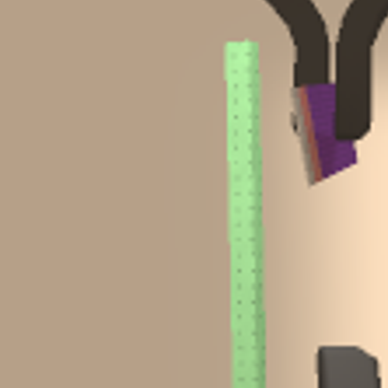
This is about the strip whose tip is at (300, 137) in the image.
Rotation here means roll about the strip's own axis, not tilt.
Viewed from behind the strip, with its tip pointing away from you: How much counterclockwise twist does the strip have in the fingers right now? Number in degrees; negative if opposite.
-7.2
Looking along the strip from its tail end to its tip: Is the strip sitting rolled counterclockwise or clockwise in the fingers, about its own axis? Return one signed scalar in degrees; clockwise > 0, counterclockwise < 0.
7.2
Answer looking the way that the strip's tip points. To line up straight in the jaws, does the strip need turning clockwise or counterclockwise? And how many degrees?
Counterclockwise, 7.2 deg
